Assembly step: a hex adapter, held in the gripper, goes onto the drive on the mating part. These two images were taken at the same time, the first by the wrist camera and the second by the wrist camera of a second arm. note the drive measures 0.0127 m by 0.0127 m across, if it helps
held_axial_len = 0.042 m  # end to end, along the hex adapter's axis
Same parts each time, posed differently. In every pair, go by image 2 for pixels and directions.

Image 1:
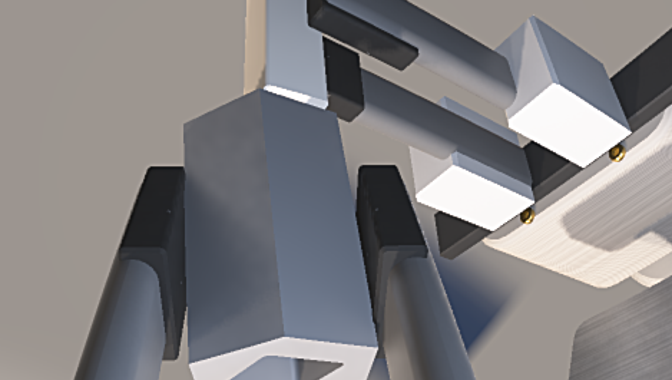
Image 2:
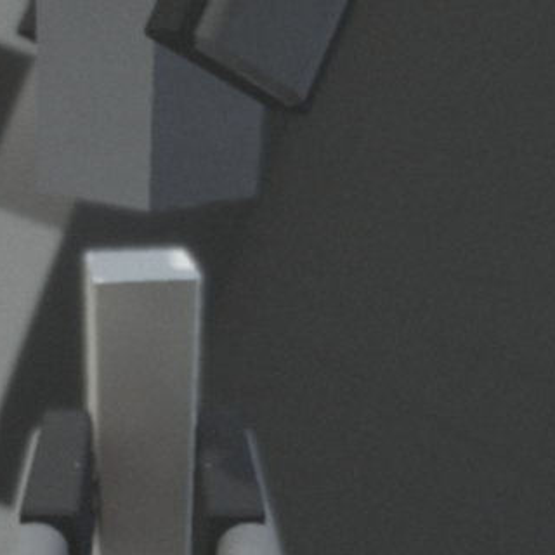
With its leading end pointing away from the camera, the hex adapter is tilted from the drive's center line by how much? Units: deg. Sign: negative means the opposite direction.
5
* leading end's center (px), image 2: (146, 177)
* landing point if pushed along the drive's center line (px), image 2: (146, 252)

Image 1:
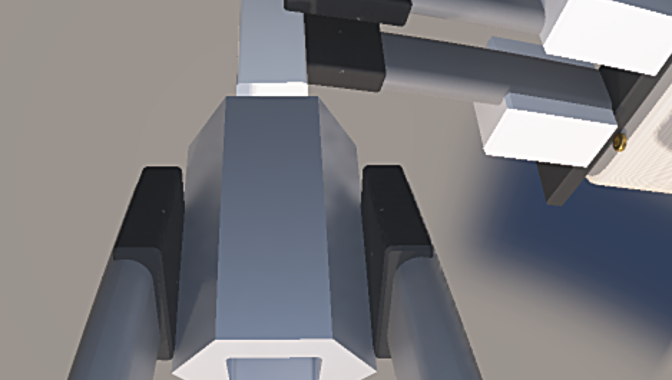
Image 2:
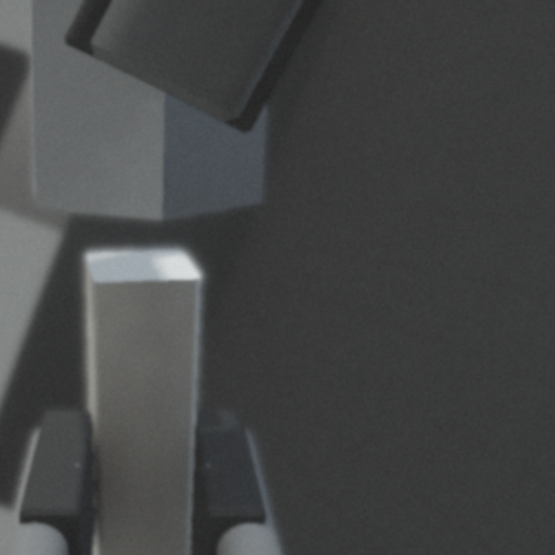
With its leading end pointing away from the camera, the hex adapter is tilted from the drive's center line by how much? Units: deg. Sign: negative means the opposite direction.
0
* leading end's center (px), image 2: (141, 193)
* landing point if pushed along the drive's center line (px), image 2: (140, 264)

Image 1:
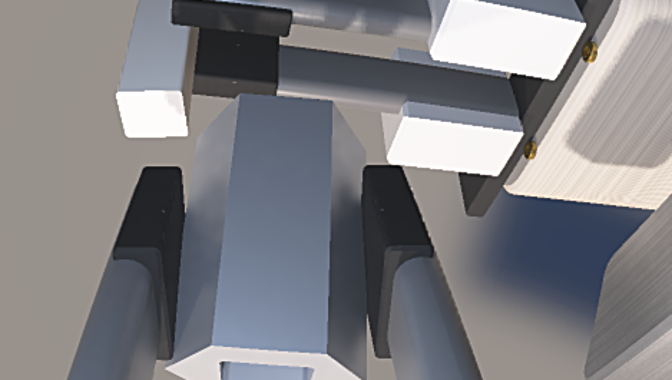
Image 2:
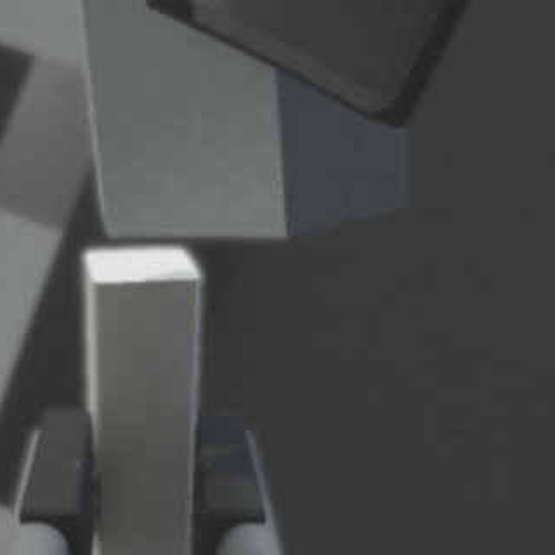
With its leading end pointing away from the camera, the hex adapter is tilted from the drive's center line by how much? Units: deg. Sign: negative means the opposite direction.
-3
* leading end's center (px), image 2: (244, 208)
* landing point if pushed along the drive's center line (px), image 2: (237, 337)

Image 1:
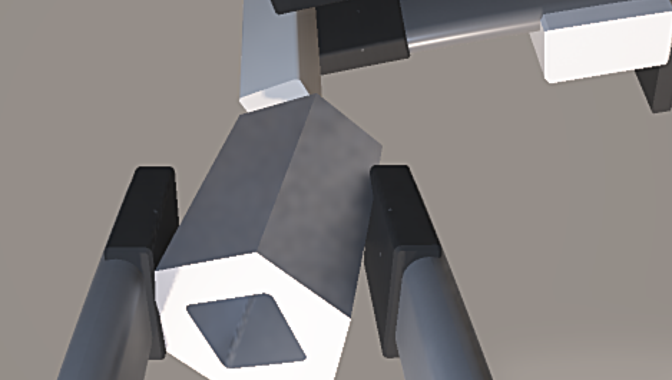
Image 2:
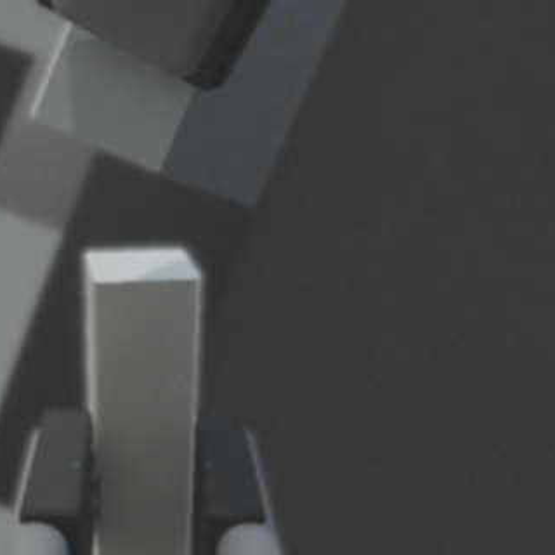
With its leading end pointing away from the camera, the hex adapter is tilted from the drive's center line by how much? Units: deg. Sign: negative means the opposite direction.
-8
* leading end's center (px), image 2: (135, 159)
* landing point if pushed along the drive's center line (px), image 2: (135, 274)
